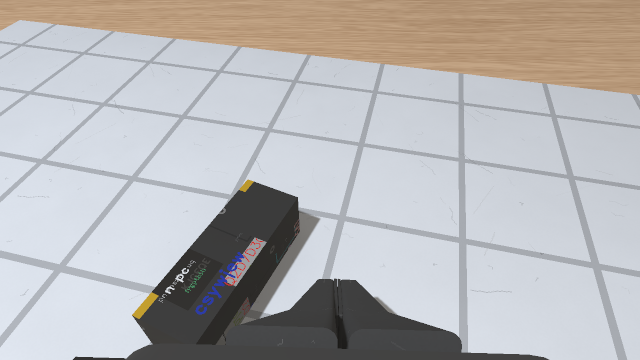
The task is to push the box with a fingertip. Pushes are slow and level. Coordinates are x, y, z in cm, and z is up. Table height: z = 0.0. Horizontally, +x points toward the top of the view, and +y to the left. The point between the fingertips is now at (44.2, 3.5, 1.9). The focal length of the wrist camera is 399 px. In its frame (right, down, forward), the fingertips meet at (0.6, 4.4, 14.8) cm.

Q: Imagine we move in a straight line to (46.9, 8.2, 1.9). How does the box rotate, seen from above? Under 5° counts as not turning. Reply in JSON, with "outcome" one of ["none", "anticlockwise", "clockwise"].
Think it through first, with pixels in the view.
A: The push goes from (336, 298) to (220, 238).
In the view, it goes mostly left.
The center of mass is at (230, 266). Projected to the push's height, it's at (227, 256).
The push's line passes above the center of mass.
Pushing left, above the center of mass, turns it counterclockwise.
Answer: {"outcome": "anticlockwise"}
